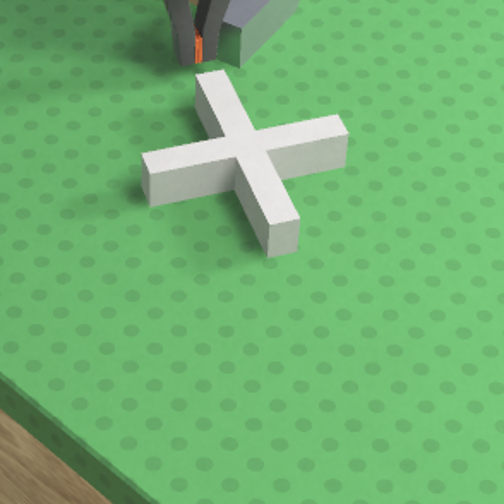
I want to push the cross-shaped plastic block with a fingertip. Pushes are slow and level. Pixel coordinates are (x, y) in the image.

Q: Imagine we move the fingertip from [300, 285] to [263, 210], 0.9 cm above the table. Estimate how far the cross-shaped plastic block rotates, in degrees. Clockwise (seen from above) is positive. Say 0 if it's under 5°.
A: 0
